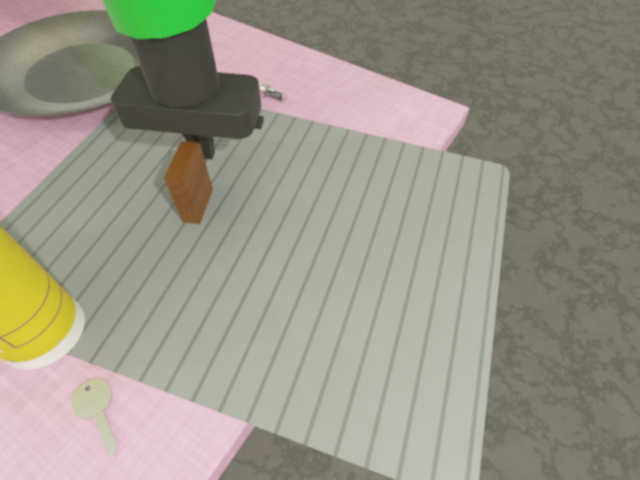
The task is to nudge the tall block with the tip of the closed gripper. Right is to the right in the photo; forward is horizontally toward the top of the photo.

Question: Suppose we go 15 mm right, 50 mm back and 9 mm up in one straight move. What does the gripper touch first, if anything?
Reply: The tall block
